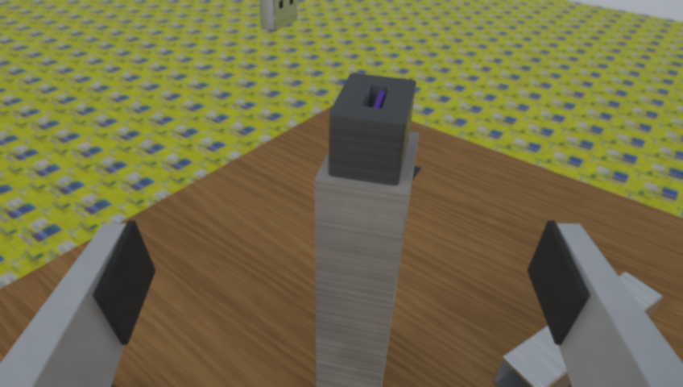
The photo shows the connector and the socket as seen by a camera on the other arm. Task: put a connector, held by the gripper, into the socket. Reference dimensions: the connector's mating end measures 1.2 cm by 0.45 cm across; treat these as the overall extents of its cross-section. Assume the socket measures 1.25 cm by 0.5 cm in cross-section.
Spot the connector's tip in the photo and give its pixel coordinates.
(279, 24)
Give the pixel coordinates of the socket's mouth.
(375, 96)
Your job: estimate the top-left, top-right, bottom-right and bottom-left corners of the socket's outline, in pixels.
(369, 84), (389, 87), (381, 108), (360, 106)
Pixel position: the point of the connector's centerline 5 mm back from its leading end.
(278, 4)
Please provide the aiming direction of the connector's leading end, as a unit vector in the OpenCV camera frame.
[-0.03, 0.83, 0.56]
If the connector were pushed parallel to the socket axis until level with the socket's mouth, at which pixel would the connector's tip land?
(281, 64)
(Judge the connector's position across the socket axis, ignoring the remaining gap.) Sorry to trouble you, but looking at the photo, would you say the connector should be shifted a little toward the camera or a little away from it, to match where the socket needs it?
toward
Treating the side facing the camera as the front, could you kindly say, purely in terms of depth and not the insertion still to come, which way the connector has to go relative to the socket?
Toward the front
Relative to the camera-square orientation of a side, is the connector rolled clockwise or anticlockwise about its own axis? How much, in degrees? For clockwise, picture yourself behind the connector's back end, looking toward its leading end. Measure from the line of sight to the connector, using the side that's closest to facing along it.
31 degrees clockwise
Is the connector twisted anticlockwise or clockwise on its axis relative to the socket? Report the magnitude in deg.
11 degrees clockwise
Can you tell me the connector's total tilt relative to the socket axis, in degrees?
3
